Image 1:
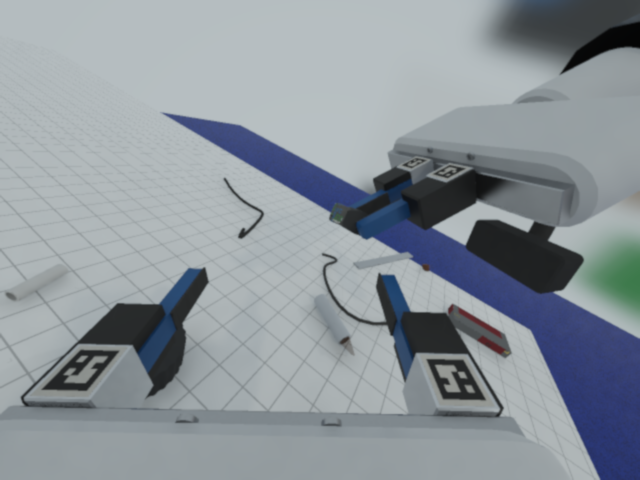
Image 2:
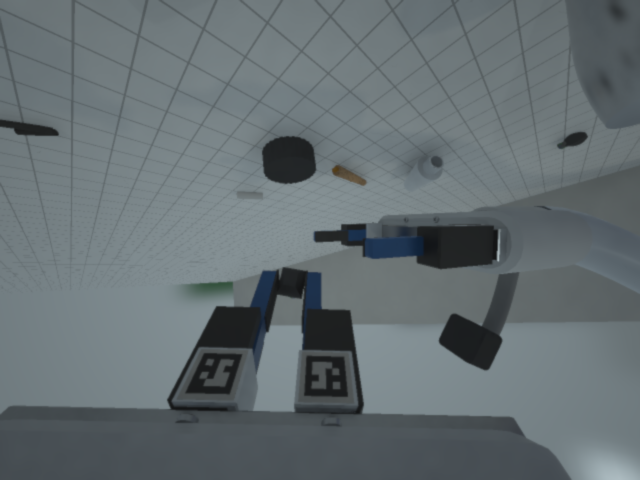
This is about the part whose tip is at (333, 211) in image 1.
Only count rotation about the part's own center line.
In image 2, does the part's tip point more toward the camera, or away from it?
away
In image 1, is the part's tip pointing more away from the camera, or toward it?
toward
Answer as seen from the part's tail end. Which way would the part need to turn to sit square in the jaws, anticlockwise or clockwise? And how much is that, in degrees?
anticlockwise, 8°
